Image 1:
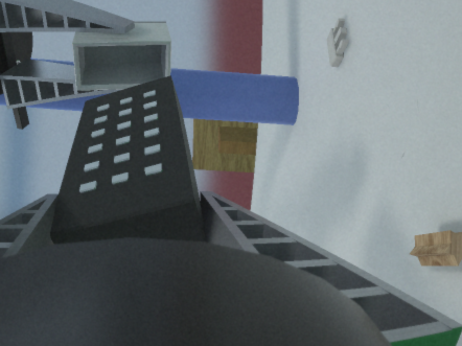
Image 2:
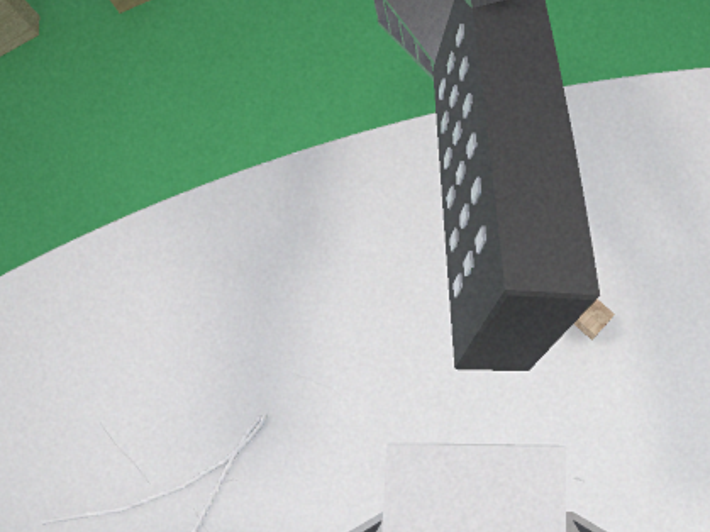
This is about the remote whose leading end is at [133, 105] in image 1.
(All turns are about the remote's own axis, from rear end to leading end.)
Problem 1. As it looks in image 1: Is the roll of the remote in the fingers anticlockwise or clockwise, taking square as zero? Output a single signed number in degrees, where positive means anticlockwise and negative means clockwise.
17

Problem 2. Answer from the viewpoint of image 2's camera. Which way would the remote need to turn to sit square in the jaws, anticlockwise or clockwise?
anticlockwise

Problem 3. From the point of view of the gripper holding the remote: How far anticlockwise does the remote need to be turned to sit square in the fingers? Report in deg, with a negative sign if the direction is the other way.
-17

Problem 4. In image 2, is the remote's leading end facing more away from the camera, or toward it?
toward

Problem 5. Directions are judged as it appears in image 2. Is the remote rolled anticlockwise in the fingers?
no
